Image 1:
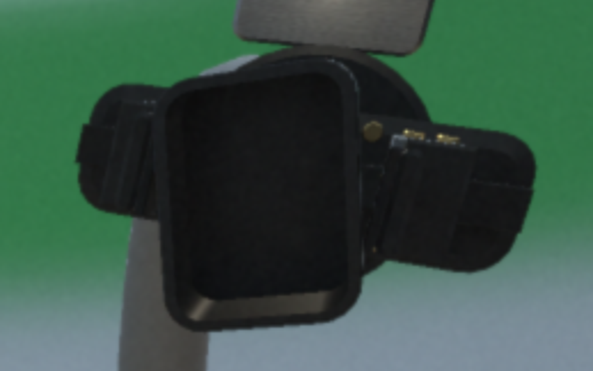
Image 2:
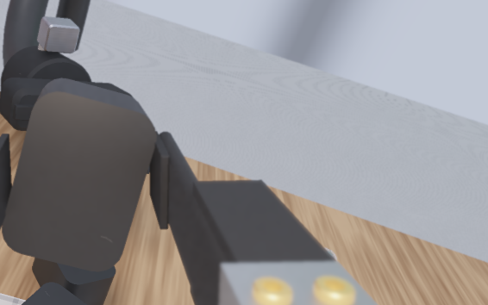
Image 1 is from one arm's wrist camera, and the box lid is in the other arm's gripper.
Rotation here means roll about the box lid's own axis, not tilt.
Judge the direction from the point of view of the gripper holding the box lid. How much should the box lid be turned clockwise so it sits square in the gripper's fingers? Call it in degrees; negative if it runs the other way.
-16
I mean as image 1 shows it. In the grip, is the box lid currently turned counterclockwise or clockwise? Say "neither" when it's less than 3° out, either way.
Counterclockwise
